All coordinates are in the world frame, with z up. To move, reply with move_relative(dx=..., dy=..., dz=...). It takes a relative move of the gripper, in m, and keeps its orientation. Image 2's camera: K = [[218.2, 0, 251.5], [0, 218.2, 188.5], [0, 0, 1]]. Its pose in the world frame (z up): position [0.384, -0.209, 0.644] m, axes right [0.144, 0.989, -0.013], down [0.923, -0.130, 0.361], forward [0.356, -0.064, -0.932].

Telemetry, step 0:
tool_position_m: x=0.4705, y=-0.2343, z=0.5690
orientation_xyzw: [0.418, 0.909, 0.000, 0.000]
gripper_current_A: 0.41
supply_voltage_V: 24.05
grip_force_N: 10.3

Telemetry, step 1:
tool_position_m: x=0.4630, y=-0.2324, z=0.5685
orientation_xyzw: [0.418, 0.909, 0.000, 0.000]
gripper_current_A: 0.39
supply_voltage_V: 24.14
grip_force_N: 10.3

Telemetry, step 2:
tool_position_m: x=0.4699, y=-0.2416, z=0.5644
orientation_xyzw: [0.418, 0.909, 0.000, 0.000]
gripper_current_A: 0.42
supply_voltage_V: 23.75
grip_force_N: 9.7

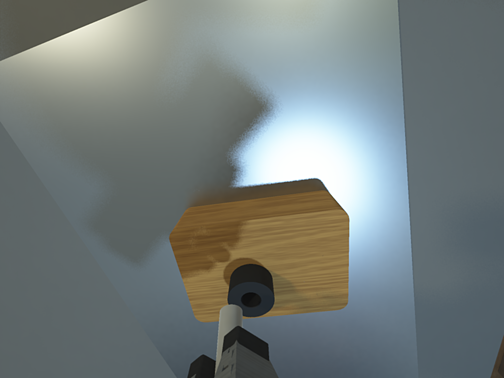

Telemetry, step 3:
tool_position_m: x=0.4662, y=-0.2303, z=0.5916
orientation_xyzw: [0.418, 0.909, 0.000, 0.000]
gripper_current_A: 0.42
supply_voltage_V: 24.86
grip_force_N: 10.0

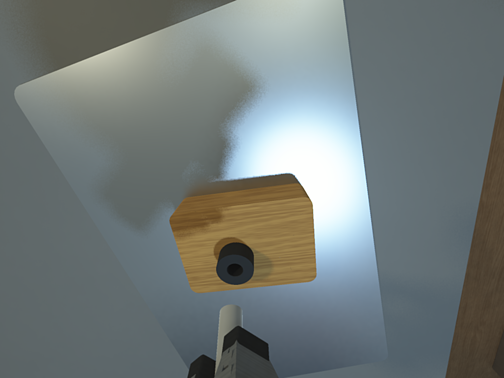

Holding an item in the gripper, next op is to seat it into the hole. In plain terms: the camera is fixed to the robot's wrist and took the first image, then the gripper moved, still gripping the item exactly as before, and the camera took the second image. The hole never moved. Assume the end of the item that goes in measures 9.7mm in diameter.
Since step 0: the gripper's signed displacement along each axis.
x=-0.0043, y=0.0040, z=0.0226
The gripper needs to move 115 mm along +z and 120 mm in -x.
move_relative(dx=-0.1200, dy=0.0000, dz=0.1150)
